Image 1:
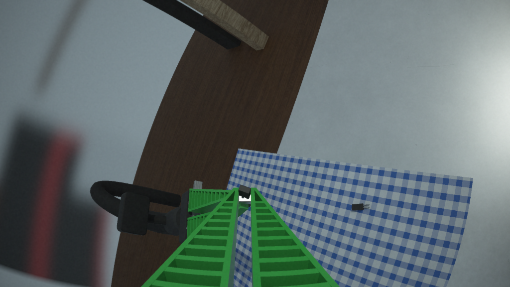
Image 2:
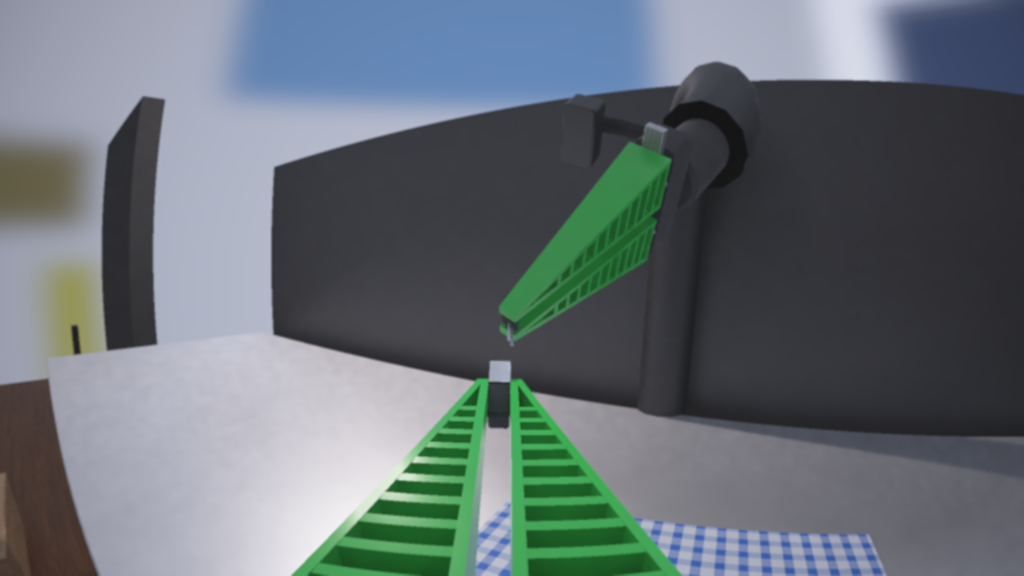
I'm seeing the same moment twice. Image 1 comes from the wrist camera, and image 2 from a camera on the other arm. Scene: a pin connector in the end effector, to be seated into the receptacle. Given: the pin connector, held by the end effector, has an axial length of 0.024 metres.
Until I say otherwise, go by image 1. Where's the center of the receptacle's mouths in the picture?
[245, 197]

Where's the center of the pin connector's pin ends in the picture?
[245, 197]

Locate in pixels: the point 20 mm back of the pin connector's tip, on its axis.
[244, 190]

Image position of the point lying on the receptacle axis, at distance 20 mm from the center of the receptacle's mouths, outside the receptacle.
[245, 191]

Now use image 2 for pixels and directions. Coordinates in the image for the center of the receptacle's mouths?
[500, 369]

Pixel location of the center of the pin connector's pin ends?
[510, 342]

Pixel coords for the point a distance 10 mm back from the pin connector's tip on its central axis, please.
[510, 323]

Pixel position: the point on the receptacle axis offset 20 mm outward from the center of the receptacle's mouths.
[502, 330]

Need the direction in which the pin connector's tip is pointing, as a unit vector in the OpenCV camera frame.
[0.00, 0.72, -0.69]

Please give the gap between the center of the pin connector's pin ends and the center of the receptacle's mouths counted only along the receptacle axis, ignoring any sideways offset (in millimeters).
13.3 mm

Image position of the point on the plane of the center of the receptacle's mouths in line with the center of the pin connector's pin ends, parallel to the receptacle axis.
[509, 369]

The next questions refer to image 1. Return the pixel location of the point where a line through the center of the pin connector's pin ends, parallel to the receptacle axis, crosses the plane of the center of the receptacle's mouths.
[244, 201]

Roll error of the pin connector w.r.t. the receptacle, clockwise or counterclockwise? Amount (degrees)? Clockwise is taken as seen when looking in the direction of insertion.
Unclear from this view: somewhere between 49.0° clockwise and 16.0° clockwise. I'd look again from closer, or from another side.

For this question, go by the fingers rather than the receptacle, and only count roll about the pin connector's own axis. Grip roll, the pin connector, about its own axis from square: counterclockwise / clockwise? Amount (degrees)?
Unclear from this view: somewhere between 49.0° clockwise and 16.0° clockwise. A closer look or another angle would help.

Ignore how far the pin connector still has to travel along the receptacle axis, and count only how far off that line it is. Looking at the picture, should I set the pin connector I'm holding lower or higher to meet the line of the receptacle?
higher

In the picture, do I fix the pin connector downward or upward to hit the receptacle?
Fix it upward in the picture.

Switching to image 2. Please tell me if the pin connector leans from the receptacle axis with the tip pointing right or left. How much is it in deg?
Right, 1.6°
